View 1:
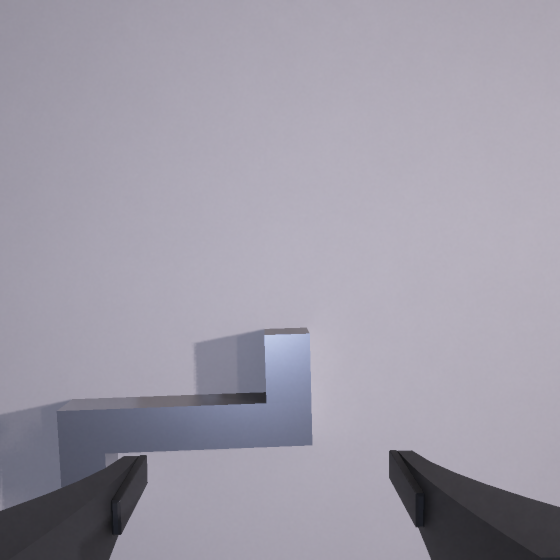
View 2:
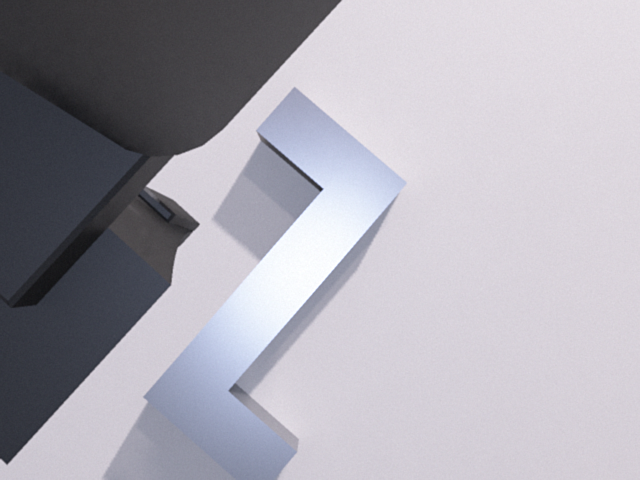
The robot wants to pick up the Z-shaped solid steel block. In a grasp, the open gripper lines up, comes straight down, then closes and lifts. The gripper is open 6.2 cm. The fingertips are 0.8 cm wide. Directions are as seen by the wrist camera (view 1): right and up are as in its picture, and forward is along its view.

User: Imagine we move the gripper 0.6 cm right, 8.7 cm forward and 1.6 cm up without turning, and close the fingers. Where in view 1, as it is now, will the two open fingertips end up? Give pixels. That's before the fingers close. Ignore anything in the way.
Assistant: [218, 350] and [355, 348]

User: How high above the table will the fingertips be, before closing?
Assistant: 0.6 cm

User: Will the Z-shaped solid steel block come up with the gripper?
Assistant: Yes.

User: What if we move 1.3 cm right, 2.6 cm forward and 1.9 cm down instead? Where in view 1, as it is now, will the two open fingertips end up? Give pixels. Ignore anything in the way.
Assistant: [214, 495] and [410, 490]

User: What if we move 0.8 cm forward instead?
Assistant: [156, 456] and [381, 451]
